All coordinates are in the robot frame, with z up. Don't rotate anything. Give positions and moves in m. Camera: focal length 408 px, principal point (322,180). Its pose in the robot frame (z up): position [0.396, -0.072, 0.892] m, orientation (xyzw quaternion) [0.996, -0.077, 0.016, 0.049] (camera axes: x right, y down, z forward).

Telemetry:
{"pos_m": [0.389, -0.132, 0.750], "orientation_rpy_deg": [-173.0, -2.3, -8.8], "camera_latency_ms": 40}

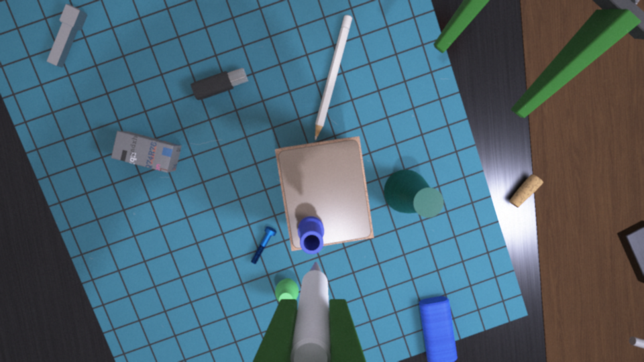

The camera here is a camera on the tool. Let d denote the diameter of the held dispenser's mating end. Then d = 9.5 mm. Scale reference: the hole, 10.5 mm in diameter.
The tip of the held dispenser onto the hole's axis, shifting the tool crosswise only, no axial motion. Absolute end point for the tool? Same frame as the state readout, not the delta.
[0.387, -0.132, 0.750]
